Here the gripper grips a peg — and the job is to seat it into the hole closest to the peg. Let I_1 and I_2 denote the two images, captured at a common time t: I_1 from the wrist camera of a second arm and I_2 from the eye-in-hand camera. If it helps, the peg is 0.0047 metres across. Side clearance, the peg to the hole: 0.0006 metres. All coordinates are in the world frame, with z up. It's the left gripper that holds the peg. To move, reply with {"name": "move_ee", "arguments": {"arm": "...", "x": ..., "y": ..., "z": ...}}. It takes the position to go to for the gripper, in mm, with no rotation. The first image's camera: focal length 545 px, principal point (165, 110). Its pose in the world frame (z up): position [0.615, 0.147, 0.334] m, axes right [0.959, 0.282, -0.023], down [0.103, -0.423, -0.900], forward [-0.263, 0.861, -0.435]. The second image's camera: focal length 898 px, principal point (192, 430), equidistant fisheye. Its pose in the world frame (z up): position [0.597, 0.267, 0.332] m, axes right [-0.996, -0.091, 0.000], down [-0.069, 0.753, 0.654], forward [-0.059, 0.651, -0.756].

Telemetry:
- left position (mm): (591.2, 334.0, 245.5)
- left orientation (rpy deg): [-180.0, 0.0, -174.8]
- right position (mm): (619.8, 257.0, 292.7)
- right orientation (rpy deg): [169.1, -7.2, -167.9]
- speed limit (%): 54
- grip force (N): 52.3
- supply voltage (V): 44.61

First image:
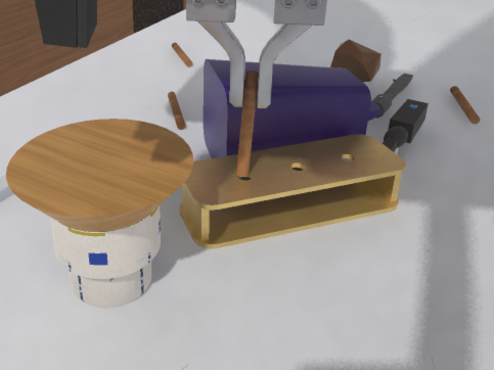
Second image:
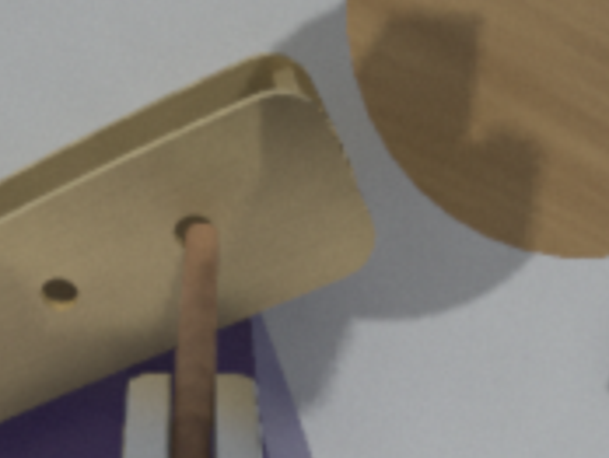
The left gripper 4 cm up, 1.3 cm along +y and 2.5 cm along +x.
{"name": "move_ee", "arguments": {"arm": "left", "x": 616.2, "y": 347.0, "z": 285.5}}
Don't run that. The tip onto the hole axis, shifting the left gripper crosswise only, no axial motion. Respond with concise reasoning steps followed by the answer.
Now at (591.2, 334.0, 245.5)
Move by (1.2, 0.0, 0.0)
x: 591.2 + 1.2 = 592.4
y: 334.0 + 0.0 = 334.0
z: 245.5 + 0.0 = 245.5
Answer: {"name": "move_ee", "arguments": {"arm": "left", "x": 592.4, "y": 334.0, "z": 245.5}}
